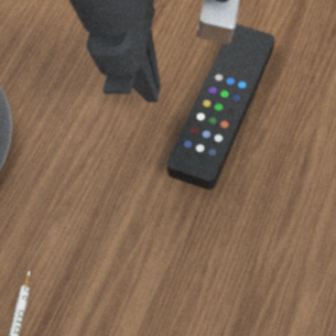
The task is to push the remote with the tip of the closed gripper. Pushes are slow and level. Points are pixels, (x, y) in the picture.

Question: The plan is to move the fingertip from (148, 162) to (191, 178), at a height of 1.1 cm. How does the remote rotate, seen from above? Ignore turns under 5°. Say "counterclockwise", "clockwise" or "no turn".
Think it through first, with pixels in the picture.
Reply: In the picture, it goes mostly right.
The center of mass is at (223, 102).
The push's line passes below the center of mass.
Pushing right, below the center of mass, turns it counterclockwise.
Answer: counterclockwise
